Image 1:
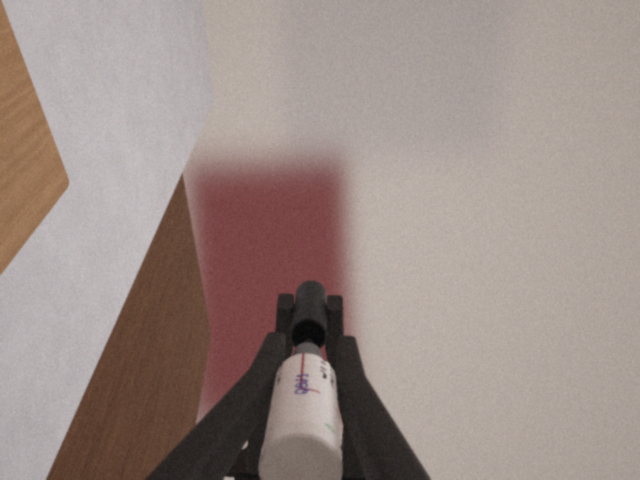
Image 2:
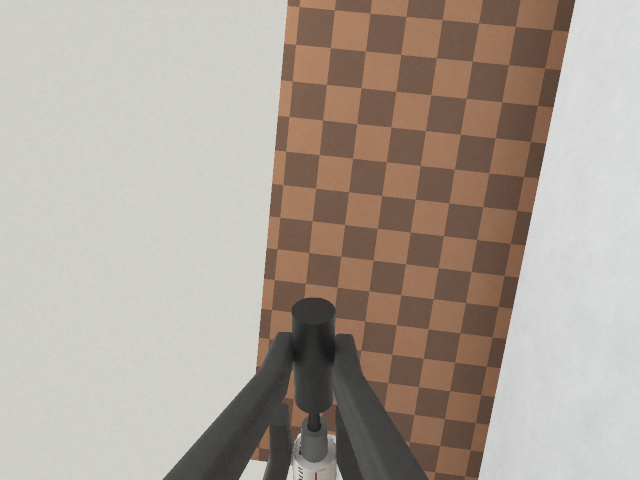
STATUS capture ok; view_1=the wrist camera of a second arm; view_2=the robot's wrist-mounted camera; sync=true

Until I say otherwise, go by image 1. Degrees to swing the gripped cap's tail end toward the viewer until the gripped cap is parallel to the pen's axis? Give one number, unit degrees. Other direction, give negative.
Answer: -3
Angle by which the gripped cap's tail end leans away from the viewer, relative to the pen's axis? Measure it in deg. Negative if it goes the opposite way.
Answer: -3
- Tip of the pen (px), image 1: [308, 342]
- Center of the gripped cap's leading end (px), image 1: [308, 336]
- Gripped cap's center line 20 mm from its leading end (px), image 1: [309, 314]
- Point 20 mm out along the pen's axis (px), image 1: [309, 321]
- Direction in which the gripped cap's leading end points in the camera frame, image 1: [-0.02, 0.27, -0.96]
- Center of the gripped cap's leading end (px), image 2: [314, 398]
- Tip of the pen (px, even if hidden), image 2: [314, 408]
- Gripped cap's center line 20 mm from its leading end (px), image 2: [313, 360]
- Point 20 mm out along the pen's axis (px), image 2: [313, 373]
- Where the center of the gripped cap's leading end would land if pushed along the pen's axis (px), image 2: [314, 408]
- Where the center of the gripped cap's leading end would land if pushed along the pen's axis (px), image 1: [308, 342]
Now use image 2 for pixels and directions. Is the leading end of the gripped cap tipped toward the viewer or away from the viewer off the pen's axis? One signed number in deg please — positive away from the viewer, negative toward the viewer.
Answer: -3
